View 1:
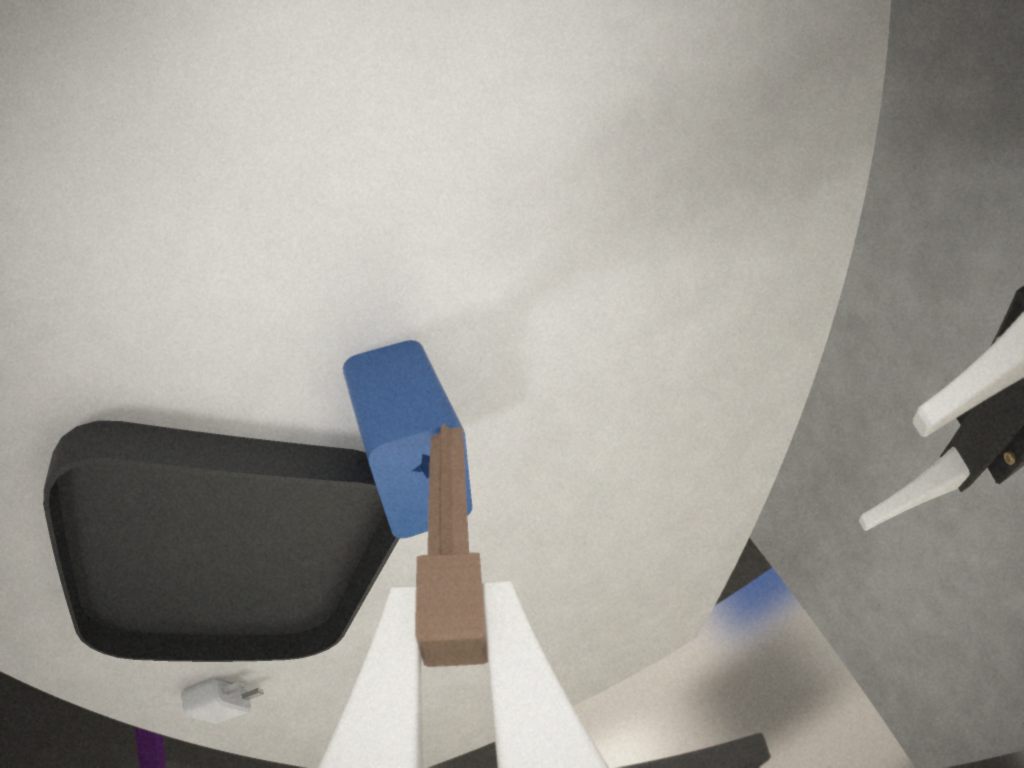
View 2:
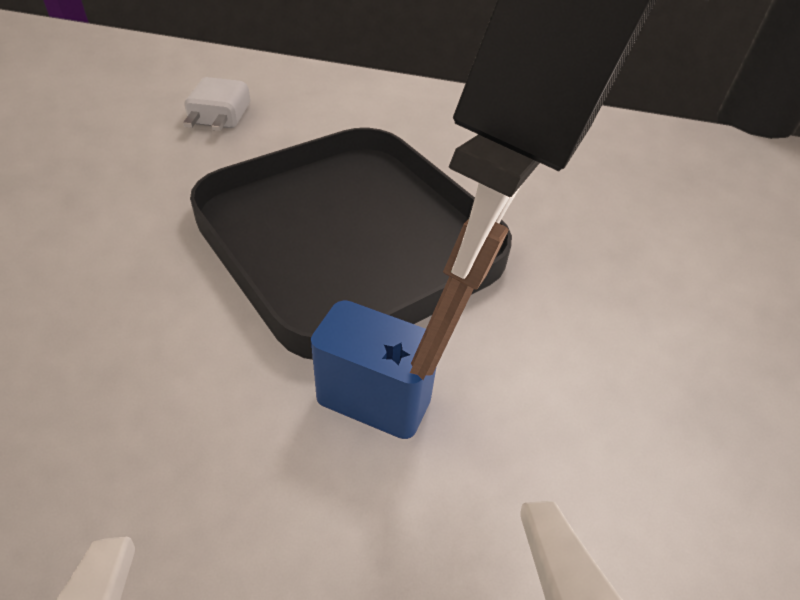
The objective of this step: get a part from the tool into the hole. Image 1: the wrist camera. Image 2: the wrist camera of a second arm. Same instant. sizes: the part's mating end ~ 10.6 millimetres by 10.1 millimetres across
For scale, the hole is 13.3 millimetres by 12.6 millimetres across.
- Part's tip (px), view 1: (448, 436)
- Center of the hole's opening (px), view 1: (431, 465)
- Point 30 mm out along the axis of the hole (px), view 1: (462, 538)
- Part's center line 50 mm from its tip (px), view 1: (450, 569)
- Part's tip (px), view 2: (420, 371)
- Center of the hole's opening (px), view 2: (395, 353)
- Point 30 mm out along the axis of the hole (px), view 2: (398, 307)
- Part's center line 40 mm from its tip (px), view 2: (454, 296)
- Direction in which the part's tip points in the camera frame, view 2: [-0.32, 0.79, 0.53]
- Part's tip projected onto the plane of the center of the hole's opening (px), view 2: (419, 375)
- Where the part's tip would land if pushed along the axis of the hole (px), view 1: (445, 429)
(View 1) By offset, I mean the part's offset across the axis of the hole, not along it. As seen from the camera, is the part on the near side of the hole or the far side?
near
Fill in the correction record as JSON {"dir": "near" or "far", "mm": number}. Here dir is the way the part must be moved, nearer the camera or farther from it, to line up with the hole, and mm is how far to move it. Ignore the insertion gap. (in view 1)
{"dir": "far", "mm": 13.0}
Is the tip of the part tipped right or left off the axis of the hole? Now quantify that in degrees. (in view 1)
Right, 16°
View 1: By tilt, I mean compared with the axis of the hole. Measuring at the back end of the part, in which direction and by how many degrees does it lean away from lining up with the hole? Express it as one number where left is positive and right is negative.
+16°
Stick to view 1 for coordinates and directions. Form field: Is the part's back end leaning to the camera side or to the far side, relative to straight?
The back end leans 12° to the camera side.
